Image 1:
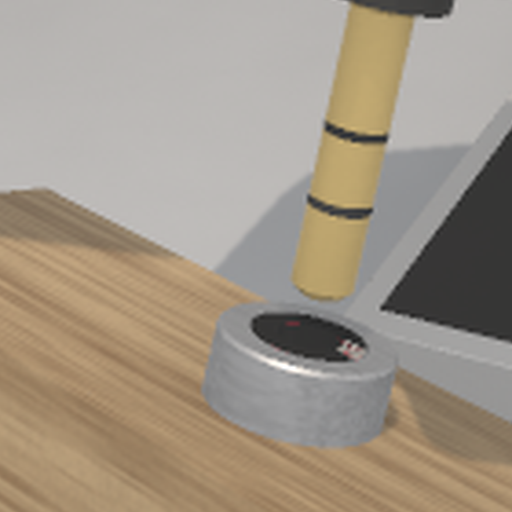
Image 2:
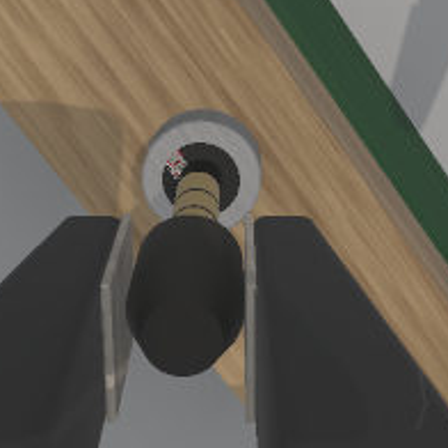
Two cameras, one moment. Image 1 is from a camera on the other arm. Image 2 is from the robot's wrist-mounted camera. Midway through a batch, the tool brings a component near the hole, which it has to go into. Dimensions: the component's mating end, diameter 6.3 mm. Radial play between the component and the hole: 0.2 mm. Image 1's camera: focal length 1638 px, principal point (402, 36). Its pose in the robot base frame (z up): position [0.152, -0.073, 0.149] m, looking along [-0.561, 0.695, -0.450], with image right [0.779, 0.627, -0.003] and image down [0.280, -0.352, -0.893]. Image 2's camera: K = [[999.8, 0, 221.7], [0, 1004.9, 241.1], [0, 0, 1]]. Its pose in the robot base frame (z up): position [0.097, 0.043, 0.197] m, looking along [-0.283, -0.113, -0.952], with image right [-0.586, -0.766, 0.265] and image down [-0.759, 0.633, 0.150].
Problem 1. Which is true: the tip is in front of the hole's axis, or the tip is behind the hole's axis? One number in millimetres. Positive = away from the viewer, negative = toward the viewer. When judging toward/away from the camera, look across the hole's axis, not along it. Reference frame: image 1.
0.1
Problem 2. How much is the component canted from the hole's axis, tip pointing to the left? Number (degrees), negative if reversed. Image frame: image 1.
-0.9
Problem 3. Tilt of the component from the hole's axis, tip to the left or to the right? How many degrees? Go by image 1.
Right, 0.9°
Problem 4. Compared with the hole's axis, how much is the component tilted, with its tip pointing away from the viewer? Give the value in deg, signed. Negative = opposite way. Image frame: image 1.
2.3
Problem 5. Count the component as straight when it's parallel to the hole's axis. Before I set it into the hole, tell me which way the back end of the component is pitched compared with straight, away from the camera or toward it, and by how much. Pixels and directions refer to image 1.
Toward the camera by 2.3°
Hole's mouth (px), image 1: (309, 336)
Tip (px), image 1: (320, 292)
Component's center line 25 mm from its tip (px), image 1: (374, 49)
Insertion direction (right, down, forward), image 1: [-0.23, 0.96, 0.16]
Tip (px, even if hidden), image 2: (198, 190)
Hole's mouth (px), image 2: (201, 180)
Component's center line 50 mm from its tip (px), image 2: (182, 338)
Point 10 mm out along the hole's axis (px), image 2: (196, 202)
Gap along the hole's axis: 4.5 mm
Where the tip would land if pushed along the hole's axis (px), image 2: (200, 180)
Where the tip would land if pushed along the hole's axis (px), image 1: (310, 336)
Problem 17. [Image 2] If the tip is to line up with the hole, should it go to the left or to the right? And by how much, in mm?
Right, 0.1 mm
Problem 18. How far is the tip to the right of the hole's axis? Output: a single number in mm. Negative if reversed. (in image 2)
-0.1
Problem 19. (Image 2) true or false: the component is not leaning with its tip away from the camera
false
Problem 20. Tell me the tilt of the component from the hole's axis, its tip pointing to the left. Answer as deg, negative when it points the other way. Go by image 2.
1.3
